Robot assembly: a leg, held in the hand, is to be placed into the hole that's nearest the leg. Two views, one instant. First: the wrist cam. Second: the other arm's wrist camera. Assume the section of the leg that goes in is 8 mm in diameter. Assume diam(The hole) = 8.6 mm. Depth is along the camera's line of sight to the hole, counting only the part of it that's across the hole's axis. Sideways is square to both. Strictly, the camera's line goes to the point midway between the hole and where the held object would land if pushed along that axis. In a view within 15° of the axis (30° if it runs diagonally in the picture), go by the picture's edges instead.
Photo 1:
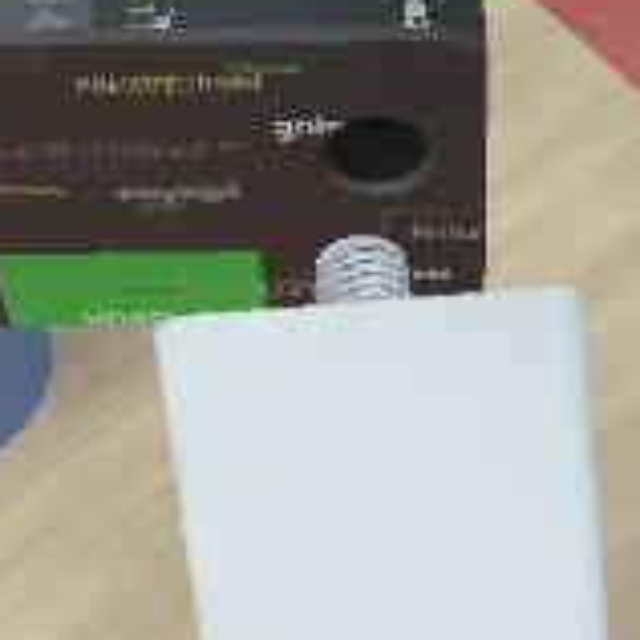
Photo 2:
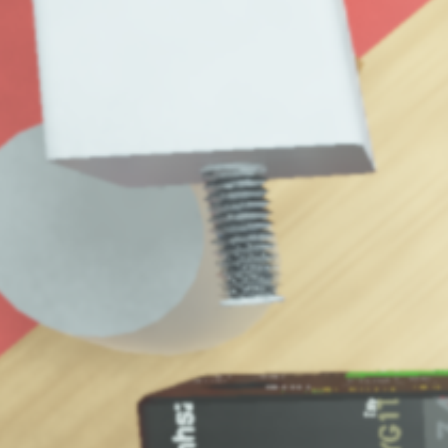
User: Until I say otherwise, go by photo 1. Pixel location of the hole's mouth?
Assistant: [376, 157]

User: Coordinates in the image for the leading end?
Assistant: [360, 263]

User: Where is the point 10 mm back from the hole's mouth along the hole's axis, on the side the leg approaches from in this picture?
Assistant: [379, 249]

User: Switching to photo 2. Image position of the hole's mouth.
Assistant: [242, 385]

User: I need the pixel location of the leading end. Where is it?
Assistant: [253, 303]

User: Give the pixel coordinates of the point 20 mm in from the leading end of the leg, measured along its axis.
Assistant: [228, 136]

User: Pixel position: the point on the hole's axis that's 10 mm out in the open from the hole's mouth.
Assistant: [236, 304]

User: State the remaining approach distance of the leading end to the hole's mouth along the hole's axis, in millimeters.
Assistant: 10.0 mm

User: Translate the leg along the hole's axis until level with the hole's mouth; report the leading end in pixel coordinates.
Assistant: [258, 384]

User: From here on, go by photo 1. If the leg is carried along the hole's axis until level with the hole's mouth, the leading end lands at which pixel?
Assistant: [358, 171]

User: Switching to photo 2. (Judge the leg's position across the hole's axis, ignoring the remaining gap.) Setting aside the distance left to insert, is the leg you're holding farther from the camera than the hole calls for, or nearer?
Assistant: Farther

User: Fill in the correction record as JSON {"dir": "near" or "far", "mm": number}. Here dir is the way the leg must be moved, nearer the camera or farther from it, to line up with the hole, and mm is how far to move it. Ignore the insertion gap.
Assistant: {"dir": "near", "mm": 1.5}
